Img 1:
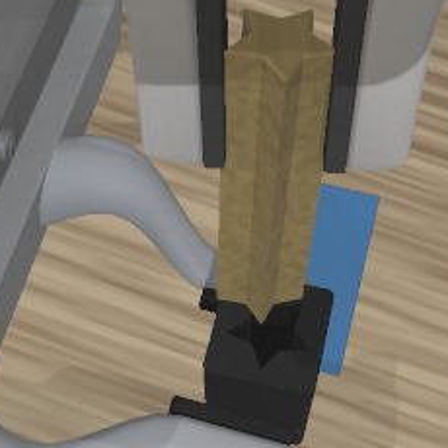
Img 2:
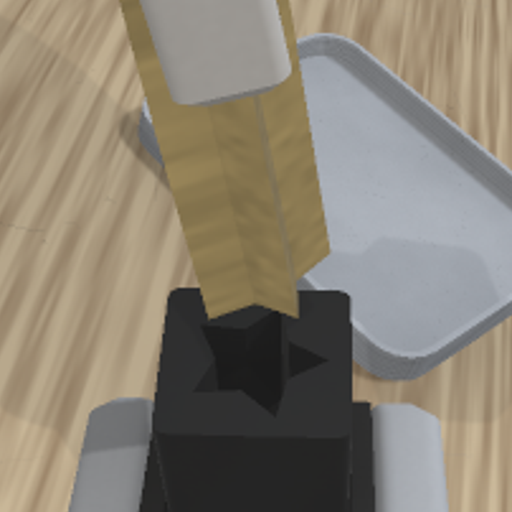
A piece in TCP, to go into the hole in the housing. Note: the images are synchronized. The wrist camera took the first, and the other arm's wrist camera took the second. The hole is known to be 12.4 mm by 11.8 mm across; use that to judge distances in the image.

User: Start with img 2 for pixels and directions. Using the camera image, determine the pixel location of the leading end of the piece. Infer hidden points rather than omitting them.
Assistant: (260, 274)
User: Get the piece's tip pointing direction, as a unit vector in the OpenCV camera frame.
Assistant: [0.11, 0.77, 0.62]
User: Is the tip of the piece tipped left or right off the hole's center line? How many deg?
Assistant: right, 7.2°
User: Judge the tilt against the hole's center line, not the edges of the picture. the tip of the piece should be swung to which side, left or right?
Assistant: left
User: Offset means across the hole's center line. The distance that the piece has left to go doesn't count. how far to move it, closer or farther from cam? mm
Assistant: farther, 2.0 mm
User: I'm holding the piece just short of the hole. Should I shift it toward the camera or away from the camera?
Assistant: I should shift it away from the camera.
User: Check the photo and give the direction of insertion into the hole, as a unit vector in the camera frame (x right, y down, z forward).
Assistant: [-0.01, 0.78, 0.62]
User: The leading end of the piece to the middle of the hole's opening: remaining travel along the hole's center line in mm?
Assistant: 13.4 mm
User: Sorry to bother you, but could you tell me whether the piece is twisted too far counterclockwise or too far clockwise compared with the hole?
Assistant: Counterclockwise
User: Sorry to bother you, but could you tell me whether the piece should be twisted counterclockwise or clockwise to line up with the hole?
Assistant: Clockwise
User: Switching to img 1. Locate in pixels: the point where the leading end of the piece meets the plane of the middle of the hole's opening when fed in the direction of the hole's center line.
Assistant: (255, 332)
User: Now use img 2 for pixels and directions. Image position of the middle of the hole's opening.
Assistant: (255, 359)
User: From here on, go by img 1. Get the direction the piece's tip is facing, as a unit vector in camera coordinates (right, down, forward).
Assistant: [-0.05, 0.57, 0.82]
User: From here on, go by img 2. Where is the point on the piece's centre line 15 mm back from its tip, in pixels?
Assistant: (227, 132)
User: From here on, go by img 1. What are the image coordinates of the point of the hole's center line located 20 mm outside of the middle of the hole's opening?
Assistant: (277, 261)
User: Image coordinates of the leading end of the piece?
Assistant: (258, 288)
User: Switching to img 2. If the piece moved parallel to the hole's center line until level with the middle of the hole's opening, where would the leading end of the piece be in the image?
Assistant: (264, 376)
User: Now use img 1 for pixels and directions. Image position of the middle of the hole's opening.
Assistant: (270, 329)
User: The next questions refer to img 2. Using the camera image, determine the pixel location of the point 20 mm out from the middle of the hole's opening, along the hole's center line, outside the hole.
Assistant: (246, 197)
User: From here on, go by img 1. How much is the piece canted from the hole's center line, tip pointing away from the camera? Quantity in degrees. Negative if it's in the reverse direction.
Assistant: -7.2
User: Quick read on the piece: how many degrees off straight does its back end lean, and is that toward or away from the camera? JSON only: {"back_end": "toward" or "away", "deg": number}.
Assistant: {"back_end": "away", "deg": 7.2}
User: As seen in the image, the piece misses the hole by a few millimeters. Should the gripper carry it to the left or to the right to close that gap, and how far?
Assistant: To the right, 2.0 mm
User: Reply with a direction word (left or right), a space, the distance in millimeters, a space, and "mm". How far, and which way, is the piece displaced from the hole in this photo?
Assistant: left 2.0 mm
